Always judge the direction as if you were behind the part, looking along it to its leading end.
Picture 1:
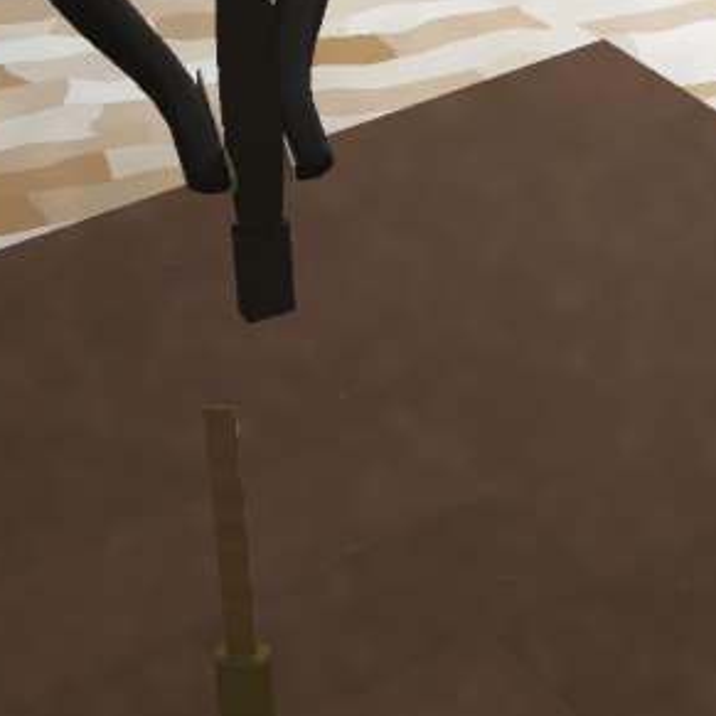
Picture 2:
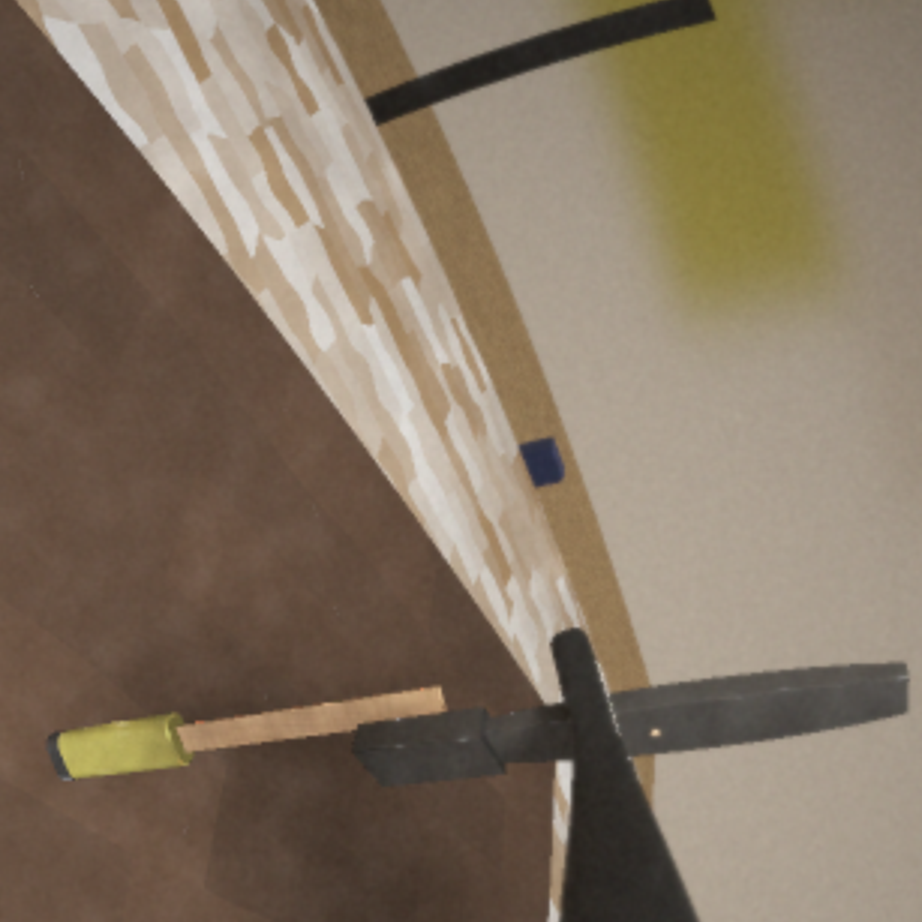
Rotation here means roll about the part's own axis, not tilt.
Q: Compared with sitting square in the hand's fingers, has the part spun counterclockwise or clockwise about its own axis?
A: counterclockwise
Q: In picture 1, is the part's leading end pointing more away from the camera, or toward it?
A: away
